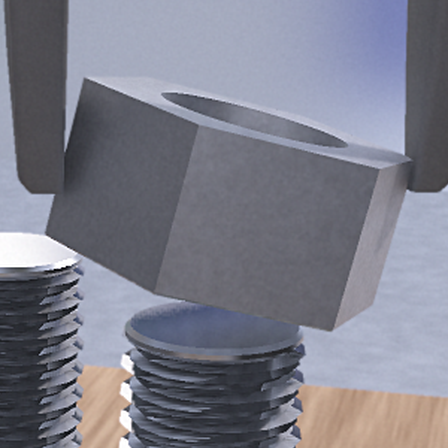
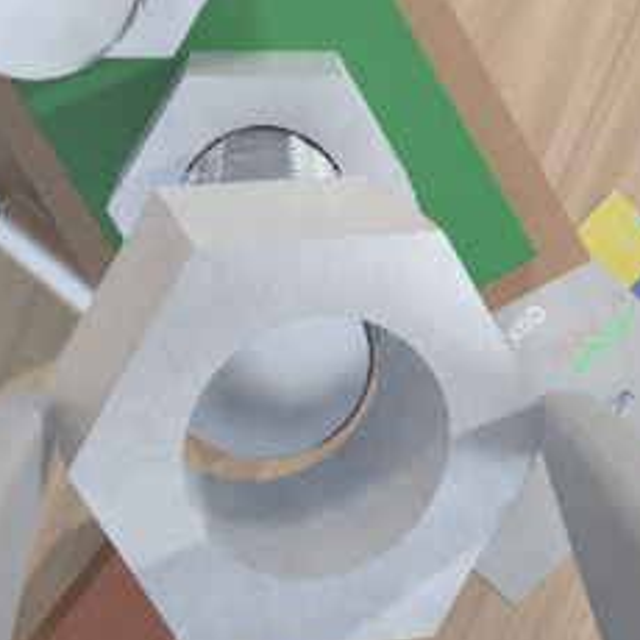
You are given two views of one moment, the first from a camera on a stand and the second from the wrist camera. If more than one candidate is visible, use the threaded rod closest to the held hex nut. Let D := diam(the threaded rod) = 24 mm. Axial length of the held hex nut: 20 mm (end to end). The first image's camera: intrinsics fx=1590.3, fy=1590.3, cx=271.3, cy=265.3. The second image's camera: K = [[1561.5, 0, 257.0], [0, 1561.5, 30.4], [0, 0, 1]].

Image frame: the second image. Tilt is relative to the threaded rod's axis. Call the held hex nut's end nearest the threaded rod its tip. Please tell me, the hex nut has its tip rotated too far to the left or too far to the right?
Too far to the left.
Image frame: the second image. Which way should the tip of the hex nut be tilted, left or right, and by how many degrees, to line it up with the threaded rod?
Right, 13 degrees
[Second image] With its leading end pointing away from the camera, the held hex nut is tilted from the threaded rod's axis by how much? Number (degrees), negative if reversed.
0
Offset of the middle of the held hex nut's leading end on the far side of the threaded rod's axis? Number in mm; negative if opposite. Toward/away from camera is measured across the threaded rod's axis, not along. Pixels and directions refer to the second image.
-1.8
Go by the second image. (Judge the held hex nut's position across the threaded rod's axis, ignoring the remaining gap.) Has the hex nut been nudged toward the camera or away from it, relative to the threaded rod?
Toward it
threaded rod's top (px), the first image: (214, 323)
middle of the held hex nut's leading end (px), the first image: (213, 272)
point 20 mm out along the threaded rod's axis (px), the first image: (220, 170)
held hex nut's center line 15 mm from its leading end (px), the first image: (243, 160)
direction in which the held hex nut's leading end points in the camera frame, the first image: [-0.27, 0.95, 0.19]
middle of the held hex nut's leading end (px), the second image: (264, 365)
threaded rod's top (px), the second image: (265, 359)
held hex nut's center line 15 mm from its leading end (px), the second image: (303, 425)
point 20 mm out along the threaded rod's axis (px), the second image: (266, 438)
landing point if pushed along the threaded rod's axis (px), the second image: (264, 343)
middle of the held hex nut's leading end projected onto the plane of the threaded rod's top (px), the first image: (211, 319)
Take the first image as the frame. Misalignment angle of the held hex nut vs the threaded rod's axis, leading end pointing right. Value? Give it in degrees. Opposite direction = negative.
-13
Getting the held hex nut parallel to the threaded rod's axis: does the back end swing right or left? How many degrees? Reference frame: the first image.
13° left
